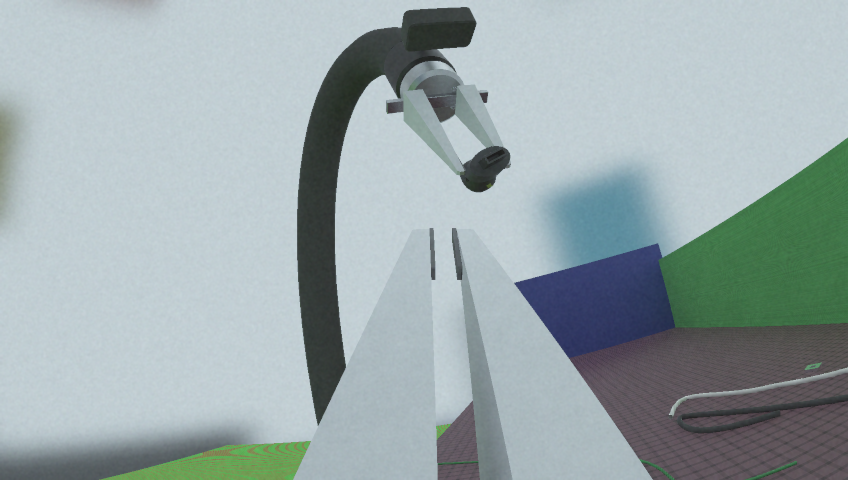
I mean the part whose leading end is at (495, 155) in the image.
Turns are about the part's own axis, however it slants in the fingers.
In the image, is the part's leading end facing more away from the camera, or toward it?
Toward

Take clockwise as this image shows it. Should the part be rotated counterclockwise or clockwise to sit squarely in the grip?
Clockwise

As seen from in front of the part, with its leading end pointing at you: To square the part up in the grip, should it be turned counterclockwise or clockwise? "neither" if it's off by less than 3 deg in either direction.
Clockwise
